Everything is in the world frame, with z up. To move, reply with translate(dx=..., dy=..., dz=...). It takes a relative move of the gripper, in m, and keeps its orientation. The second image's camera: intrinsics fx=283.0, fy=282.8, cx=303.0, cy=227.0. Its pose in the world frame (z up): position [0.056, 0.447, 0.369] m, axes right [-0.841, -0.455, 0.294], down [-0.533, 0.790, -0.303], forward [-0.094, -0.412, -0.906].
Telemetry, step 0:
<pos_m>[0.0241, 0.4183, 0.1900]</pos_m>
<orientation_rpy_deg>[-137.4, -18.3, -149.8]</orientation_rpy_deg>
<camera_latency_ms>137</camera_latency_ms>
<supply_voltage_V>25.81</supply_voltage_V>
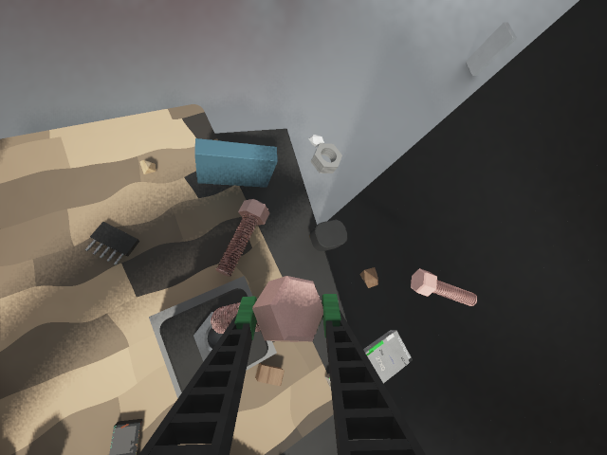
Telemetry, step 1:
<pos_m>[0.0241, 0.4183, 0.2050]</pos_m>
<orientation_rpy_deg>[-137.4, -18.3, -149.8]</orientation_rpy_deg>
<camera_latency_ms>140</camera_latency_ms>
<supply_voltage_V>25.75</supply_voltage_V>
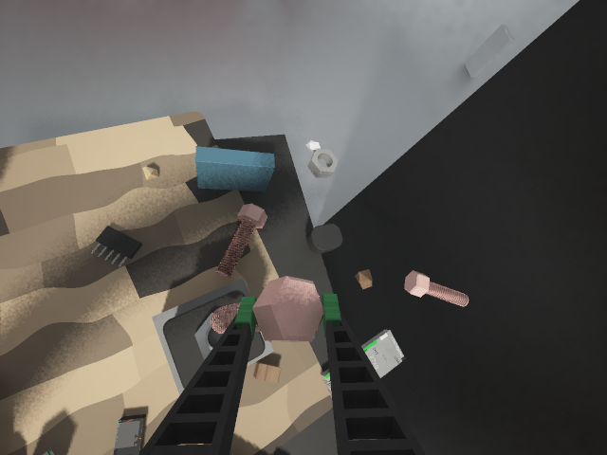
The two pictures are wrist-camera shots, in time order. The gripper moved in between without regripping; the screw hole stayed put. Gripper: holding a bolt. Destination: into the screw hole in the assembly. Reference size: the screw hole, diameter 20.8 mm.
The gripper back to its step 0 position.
translate(dx=0.0000, dy=0.0000, dz=-0.0150)
